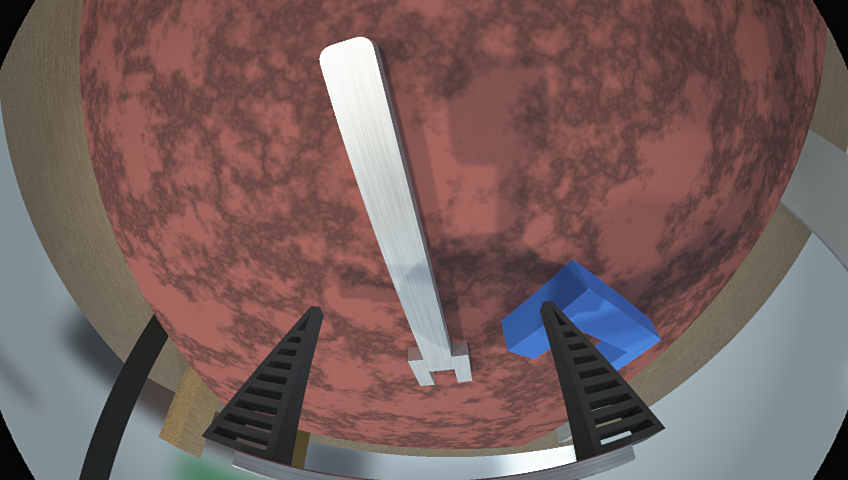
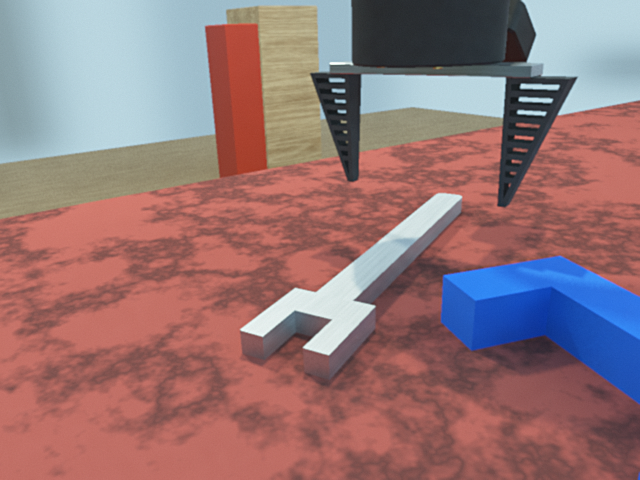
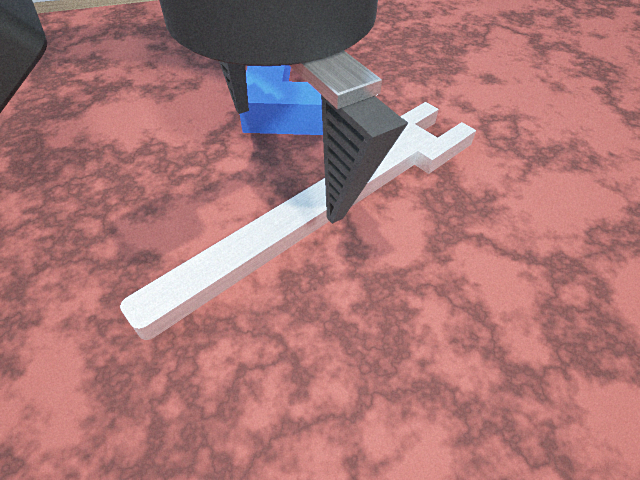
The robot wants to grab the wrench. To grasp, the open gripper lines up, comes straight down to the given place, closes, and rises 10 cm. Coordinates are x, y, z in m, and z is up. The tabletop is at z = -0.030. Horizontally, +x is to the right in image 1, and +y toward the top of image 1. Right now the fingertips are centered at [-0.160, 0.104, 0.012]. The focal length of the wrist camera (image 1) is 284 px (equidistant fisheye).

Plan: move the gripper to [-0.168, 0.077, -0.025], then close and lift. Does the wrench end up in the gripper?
Yes

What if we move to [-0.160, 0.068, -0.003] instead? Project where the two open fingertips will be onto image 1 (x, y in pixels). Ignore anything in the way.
[344, 330] and [515, 327]

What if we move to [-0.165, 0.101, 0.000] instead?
[318, 295] and [521, 292]
